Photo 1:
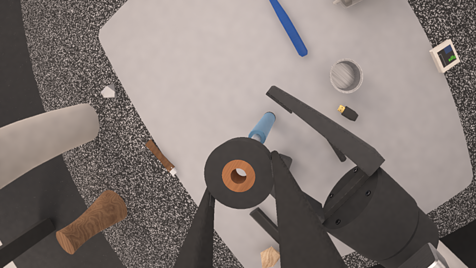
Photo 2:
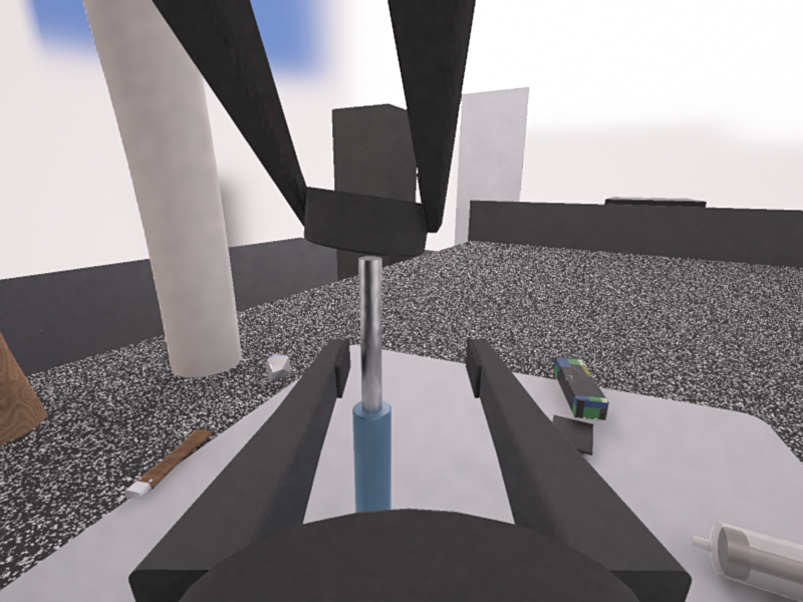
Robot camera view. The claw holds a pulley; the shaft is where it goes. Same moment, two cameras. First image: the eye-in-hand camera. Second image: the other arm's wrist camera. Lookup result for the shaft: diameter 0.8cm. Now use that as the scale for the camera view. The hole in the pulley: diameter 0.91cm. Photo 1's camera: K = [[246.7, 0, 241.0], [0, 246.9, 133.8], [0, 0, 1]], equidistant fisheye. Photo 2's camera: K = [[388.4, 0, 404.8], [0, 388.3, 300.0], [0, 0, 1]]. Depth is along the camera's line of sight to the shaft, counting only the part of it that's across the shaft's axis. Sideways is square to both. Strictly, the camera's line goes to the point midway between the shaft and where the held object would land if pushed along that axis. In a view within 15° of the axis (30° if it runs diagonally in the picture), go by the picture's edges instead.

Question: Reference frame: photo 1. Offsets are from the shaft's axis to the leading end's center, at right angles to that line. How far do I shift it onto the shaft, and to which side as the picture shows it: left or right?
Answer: 3.1 mm to the left
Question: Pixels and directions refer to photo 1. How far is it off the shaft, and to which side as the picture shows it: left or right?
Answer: 3.1 mm to the right
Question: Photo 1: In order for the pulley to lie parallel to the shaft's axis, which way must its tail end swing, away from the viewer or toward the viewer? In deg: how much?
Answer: away, 8°
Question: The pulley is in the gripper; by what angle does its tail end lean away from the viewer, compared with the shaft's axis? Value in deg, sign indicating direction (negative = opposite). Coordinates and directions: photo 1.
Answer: -8
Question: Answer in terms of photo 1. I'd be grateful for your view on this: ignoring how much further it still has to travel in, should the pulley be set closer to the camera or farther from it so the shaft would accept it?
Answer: closer
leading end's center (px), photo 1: (243, 168)
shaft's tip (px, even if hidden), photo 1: (242, 161)
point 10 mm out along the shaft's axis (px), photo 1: (238, 167)
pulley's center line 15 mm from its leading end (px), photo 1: (238, 175)
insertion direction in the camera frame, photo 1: [0.22, -0.24, 0.95]
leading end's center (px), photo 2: (365, 245)
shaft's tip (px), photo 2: (370, 258)
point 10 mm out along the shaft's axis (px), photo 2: (369, 229)
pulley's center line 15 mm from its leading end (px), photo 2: (370, 200)
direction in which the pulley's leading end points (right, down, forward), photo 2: [-0.14, 0.96, 0.24]
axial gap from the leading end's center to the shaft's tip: 4.9 mm
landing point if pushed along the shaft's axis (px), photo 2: (365, 259)
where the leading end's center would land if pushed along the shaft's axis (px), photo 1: (244, 166)
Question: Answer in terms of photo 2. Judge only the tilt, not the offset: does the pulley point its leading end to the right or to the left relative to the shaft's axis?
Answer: left
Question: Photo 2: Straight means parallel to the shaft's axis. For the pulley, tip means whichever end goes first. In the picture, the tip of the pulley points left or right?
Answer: left
